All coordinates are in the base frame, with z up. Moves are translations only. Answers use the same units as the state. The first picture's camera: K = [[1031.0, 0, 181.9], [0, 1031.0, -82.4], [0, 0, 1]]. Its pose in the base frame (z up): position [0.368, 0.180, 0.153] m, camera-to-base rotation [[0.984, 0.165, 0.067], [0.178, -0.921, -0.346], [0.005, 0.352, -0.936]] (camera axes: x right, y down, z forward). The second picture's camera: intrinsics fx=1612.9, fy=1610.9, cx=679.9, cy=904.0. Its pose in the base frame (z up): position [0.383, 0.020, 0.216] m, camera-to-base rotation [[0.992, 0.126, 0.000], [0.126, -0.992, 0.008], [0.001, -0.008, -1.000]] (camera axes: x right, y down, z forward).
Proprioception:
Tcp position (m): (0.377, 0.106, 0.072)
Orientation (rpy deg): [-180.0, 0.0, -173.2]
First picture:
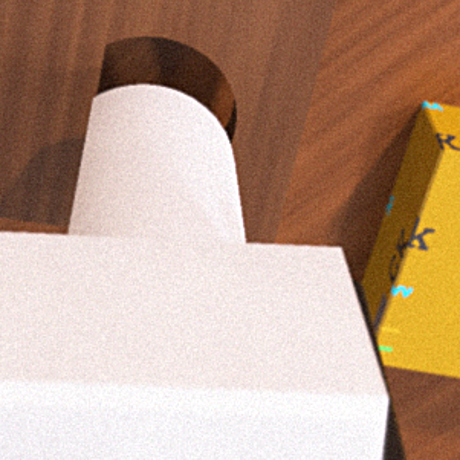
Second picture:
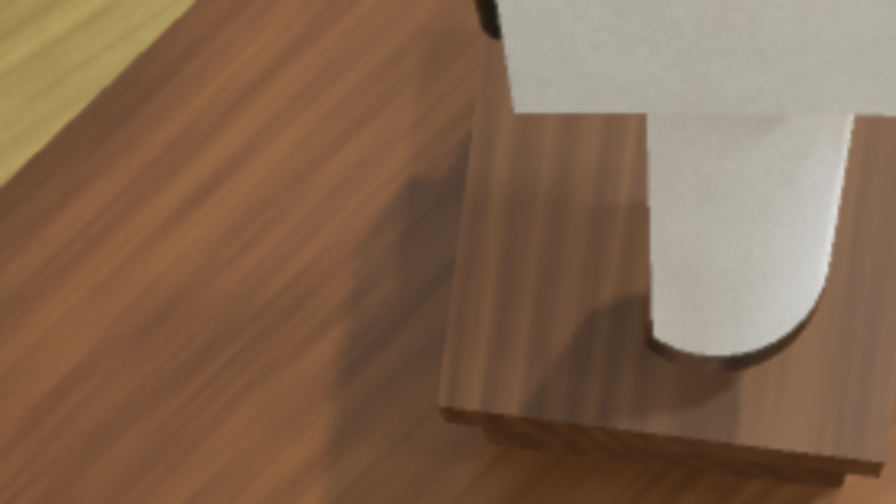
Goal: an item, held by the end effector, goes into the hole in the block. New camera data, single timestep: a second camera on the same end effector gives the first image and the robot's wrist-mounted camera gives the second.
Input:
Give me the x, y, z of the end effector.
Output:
(0.377, 0.106, 0.072)

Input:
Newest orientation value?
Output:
[-180.0, 0.0, -173.2]

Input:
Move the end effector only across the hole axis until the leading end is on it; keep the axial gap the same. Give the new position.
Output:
(0.377, 0.109, 0.072)
